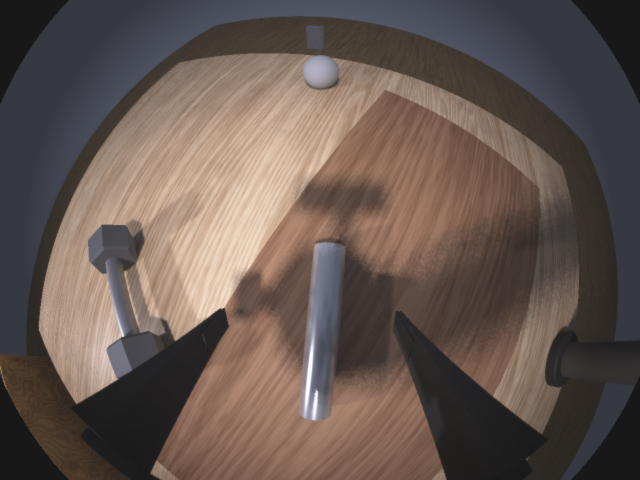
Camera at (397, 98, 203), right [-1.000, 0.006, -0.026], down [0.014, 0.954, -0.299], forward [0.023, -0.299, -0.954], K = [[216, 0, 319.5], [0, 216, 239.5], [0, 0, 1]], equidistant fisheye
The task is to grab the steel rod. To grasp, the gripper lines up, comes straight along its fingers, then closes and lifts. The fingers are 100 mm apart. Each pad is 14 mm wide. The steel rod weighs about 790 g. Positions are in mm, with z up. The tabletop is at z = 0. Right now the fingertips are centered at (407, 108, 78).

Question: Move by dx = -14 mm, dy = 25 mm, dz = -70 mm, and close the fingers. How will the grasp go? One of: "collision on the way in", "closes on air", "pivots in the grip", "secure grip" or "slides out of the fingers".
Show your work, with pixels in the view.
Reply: Open fingertips: (274, 342) and (385, 341)
Their height above the table: 8 mm
Way in: clear.
The fingers overlap it by 28 mm from their tips.
Width at the pads: 29 mm
Once gripped, the pads press on it head-on.
Weight: about 790 g
Center of mass: (322, 334)
The pads can hold that.
Answer: secure grip
